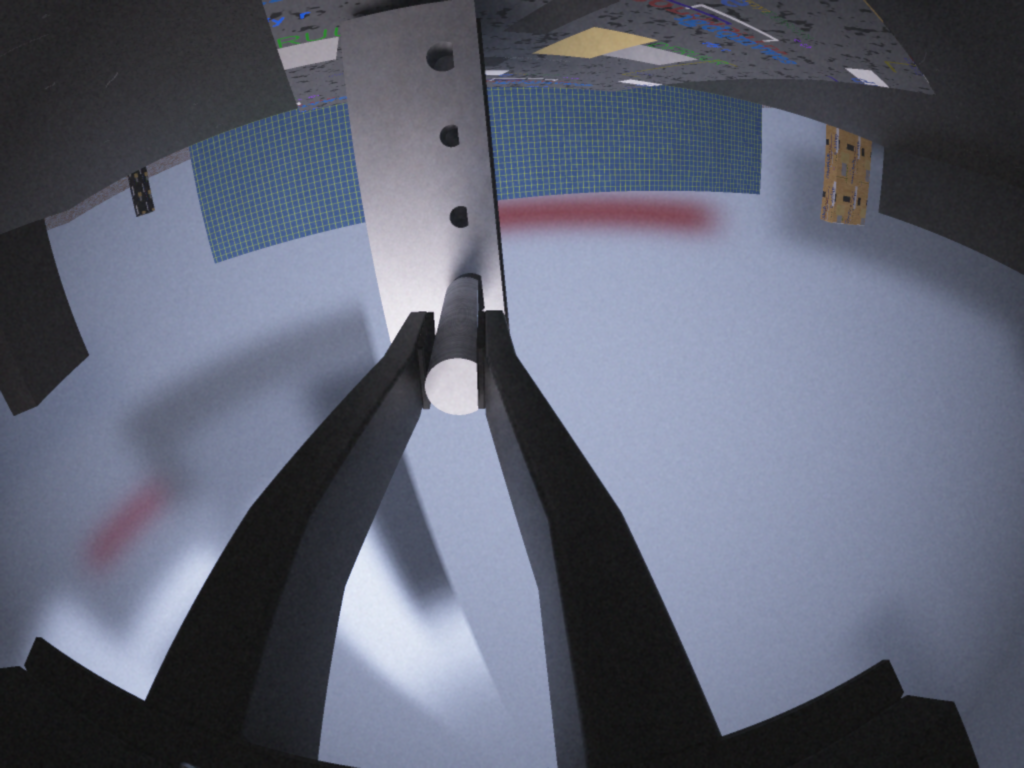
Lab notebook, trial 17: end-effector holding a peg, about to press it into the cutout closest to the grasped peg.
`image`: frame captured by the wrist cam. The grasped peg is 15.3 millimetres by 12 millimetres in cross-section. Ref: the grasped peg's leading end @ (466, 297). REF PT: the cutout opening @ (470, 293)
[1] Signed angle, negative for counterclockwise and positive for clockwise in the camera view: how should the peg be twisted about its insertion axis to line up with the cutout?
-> -5.9°
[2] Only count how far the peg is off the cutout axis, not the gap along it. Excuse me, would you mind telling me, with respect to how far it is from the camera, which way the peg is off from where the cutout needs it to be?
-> Too far from the camera
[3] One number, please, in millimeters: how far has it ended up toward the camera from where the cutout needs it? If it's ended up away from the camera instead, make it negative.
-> -1 mm
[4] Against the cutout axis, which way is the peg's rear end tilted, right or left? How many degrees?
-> right, 0.4°
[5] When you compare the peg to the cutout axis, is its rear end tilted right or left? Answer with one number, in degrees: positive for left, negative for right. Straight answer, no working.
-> -0.4
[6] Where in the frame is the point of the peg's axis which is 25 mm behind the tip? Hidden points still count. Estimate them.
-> (463, 324)
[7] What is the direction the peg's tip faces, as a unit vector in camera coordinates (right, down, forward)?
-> [-0.07, -0.53, 0.85]
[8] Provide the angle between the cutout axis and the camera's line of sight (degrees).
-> 19.3°
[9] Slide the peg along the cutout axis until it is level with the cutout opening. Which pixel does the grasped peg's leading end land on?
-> (466, 295)
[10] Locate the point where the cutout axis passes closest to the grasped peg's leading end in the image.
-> (470, 295)
